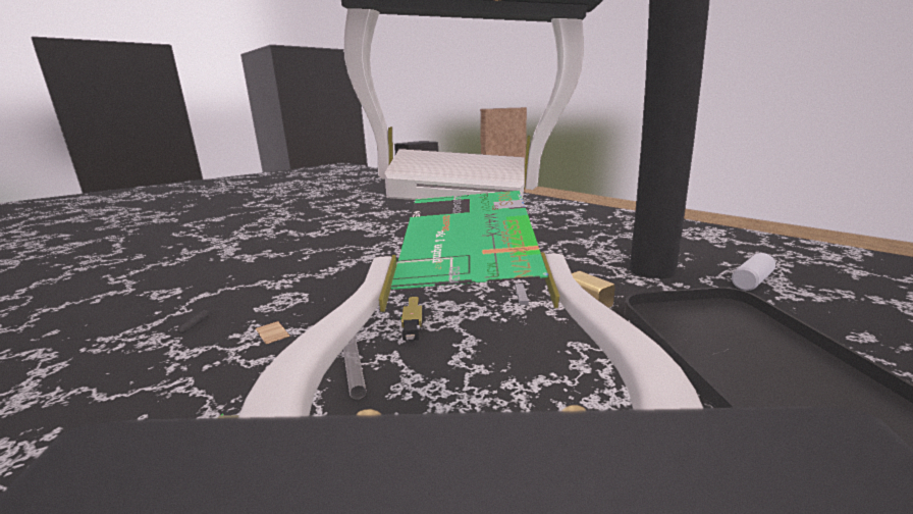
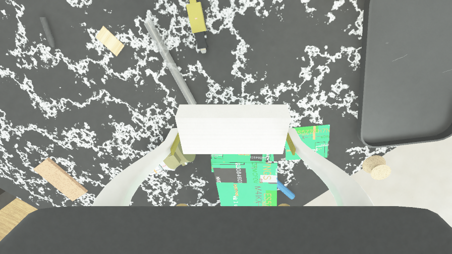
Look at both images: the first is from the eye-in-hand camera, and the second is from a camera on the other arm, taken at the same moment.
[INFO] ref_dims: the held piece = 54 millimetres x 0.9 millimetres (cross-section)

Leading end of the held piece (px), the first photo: (467,195)
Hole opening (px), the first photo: (465,188)
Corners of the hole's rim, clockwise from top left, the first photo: (417,184), (515,190), (514,193), (417,186)
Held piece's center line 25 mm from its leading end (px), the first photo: (467,214)
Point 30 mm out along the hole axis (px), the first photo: (459,216)
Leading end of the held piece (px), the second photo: (243,162)
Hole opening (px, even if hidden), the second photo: (241,150)
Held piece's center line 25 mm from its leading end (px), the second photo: (245,183)
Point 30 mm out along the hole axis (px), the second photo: (240,174)
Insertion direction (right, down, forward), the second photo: [0.00, -0.75, -0.66]
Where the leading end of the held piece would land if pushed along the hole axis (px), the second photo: (244,152)
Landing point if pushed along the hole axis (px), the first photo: (469,185)
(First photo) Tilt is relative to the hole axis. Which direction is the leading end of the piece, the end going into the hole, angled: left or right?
left
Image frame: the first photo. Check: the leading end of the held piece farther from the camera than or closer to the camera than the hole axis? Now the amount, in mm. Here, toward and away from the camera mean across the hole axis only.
2.4 mm closer
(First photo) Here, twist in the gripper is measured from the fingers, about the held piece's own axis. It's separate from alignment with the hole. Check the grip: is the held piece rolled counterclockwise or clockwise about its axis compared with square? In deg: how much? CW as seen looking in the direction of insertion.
4° counterclockwise
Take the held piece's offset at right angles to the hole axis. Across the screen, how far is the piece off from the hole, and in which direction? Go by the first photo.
1.6 mm to the right
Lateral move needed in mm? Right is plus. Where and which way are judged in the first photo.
-1.6 mm
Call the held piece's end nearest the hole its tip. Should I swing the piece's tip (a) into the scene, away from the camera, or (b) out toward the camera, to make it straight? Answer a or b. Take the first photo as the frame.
b
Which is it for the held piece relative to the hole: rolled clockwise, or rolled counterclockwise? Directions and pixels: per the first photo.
Counterclockwise
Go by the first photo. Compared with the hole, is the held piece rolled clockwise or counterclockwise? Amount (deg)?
7° counterclockwise
